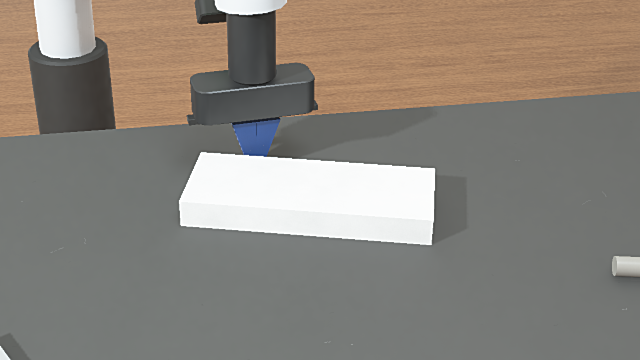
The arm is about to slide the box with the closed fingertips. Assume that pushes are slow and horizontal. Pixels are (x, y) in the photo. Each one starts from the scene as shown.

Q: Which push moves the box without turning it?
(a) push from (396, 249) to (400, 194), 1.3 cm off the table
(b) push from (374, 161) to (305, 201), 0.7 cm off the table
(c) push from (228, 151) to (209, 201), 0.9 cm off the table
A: (b)

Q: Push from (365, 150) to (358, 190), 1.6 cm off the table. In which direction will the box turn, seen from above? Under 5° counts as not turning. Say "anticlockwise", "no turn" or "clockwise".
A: clockwise

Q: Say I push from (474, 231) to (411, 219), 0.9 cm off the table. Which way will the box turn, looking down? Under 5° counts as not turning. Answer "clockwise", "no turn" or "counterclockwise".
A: no turn

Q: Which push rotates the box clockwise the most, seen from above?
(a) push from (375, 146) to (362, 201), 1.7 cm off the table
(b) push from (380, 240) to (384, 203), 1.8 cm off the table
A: (a)
